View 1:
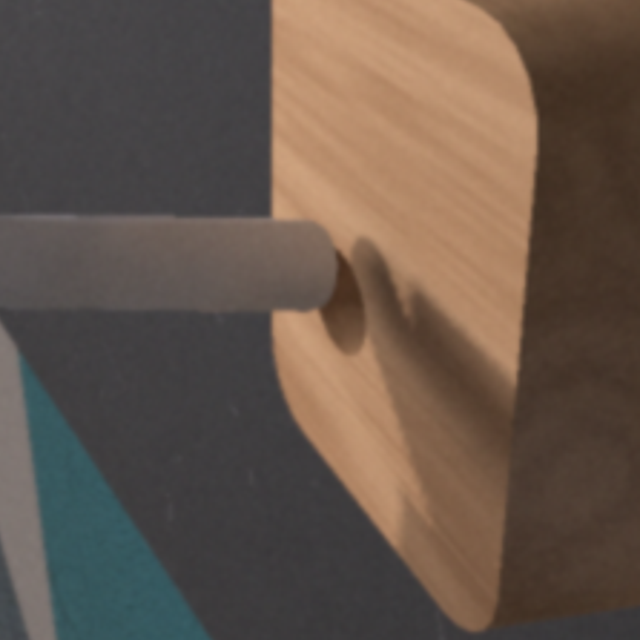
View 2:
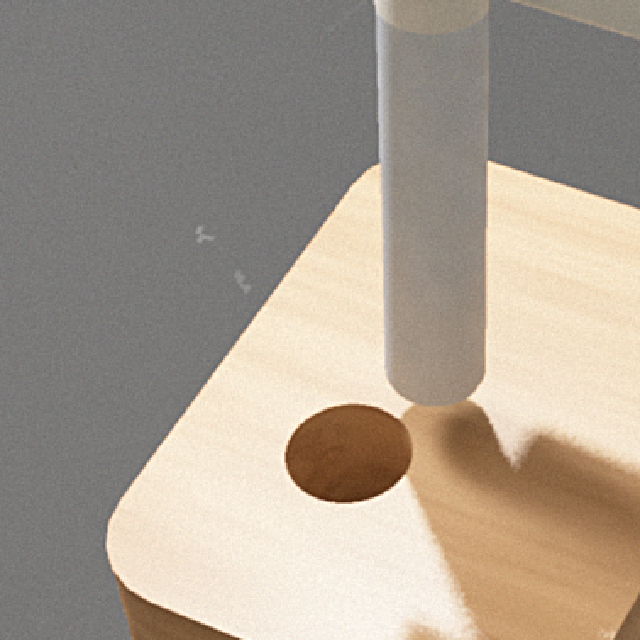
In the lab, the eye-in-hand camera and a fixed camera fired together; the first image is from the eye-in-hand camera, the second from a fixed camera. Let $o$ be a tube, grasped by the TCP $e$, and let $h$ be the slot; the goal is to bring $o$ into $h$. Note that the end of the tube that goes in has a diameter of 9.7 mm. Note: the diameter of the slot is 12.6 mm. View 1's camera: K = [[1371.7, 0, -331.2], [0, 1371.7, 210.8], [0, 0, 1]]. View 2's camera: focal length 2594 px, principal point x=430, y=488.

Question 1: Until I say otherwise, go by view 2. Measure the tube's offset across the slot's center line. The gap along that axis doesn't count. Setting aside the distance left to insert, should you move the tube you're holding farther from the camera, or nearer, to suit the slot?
Nearer
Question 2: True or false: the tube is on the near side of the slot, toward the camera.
False
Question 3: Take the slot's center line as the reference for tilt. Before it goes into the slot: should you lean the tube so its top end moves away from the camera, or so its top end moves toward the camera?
toward
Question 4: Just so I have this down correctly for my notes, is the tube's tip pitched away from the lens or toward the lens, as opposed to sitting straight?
Toward
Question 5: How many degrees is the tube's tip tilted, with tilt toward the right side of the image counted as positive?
-5°
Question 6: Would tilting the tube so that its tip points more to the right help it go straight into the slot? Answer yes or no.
yes
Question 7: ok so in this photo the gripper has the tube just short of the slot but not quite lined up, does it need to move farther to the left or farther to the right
farther to the left
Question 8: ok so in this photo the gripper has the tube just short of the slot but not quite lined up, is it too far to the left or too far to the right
too far to the right
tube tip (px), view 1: x=316, y=265
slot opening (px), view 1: x=338, y=300
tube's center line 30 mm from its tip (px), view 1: x=29, y=261
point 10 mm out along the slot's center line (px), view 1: x=247, y=316
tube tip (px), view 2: x=435, y=378
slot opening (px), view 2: x=348, y=453
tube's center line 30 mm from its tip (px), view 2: x=433, y=112
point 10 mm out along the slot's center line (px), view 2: x=338, y=385
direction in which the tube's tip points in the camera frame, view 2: [0.01, 0.76, 0.65]
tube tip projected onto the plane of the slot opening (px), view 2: x=439, y=411
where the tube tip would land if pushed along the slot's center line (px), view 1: x=364, y=257
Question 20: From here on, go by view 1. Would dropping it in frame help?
Yes
